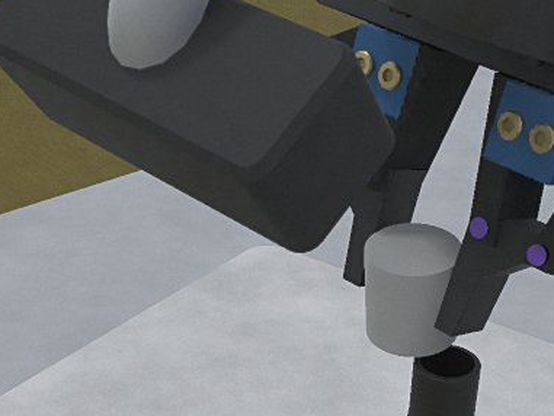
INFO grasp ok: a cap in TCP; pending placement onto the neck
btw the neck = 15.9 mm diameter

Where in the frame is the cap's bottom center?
(412, 329)
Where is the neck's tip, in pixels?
(447, 361)
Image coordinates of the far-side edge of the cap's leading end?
(415, 302)
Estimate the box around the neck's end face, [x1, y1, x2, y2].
[413, 343, 481, 381]
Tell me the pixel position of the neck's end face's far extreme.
(448, 343)
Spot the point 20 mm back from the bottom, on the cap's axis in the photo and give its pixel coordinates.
(413, 259)
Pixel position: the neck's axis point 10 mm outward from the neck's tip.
(451, 325)
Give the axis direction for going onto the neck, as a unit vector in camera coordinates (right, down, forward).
[-0.10, 0.84, 0.54]
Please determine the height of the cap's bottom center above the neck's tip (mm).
1 mm
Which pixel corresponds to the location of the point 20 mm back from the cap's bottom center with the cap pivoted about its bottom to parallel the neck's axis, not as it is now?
(419, 255)
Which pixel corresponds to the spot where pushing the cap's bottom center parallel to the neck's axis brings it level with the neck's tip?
(411, 333)
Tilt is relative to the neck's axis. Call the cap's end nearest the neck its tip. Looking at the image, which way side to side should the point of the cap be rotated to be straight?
Left
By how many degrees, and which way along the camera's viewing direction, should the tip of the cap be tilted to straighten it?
6° toward the camera
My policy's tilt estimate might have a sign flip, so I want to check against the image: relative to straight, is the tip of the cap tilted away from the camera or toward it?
The tip is tilted away from the camera.
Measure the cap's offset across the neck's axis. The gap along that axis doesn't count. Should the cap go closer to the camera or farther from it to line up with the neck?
Closer
